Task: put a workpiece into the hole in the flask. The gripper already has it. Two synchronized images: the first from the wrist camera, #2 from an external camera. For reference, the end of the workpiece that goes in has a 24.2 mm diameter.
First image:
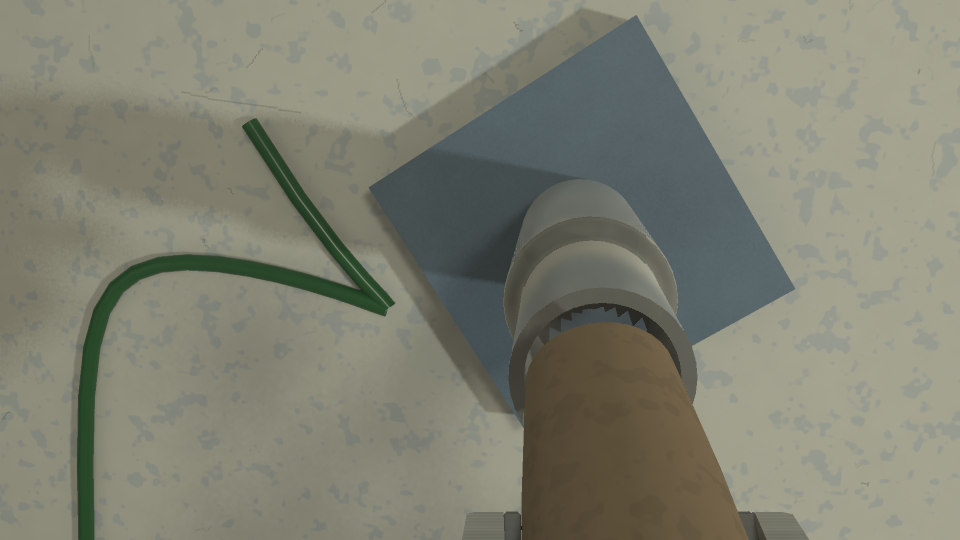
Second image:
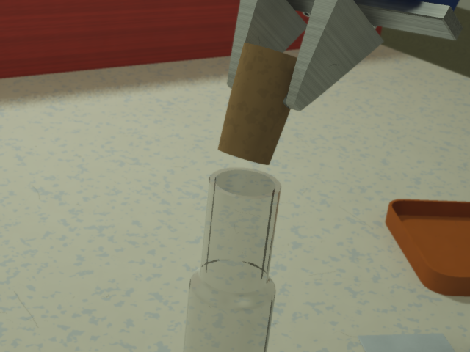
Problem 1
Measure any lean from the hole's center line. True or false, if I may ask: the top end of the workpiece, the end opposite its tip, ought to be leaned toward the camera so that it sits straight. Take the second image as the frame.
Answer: True

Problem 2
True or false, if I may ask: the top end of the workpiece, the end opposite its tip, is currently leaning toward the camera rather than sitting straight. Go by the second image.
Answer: False

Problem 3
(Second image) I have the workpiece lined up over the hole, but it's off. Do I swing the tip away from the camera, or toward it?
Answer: Away from the camera.

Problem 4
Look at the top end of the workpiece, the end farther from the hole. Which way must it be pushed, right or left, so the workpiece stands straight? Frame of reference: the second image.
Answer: Left

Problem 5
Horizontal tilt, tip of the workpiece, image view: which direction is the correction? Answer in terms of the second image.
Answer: Right

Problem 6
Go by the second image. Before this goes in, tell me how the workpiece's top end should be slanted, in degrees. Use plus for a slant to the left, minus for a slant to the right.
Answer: +10°

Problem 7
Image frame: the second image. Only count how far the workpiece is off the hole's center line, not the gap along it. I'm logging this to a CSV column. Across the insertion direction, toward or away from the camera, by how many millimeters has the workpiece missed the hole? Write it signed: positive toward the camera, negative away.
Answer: 3

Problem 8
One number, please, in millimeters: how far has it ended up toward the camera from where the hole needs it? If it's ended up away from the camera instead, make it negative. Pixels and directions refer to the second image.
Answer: +3 mm

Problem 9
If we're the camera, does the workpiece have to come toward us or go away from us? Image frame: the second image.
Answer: away from us

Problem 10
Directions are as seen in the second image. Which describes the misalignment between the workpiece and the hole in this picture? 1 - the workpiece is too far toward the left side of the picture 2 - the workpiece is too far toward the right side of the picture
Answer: 1

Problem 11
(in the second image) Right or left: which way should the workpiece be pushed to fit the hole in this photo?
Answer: It should be pushed to the right.
